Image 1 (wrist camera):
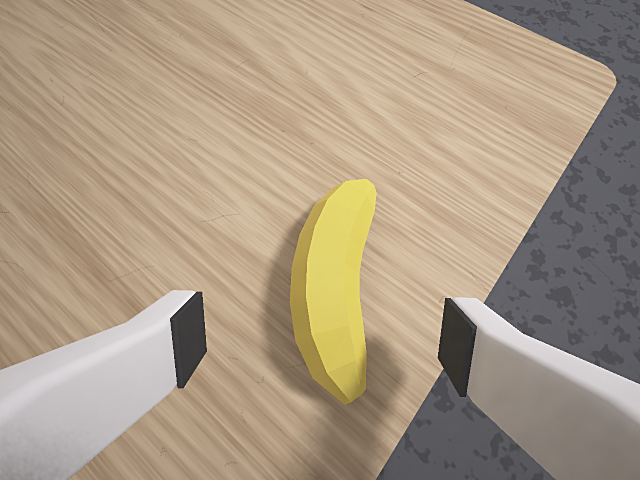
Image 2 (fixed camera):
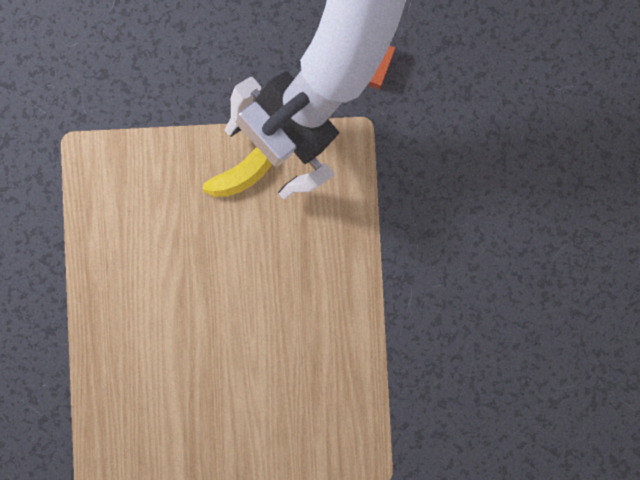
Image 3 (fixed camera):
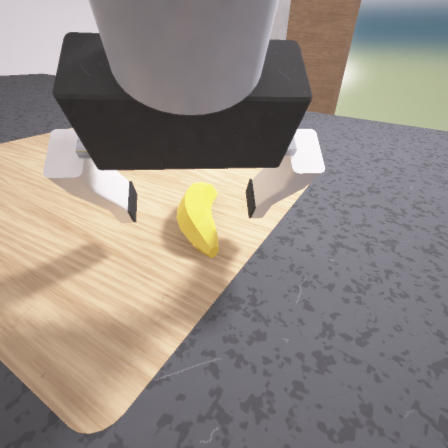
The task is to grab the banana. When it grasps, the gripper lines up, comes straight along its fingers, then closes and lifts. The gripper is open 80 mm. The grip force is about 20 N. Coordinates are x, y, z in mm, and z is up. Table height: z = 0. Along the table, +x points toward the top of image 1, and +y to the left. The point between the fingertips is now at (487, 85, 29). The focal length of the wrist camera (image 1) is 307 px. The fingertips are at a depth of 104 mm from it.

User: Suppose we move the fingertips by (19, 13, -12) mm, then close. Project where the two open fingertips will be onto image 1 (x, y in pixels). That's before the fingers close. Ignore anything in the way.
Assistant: (190, 275) and (390, 280)

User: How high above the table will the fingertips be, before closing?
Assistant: 17 mm

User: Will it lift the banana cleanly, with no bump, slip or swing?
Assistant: Yes

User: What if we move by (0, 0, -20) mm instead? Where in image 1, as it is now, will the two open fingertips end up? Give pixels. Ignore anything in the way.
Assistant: (222, 327) and (422, 332)

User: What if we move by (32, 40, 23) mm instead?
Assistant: (62, 207) and (321, 213)
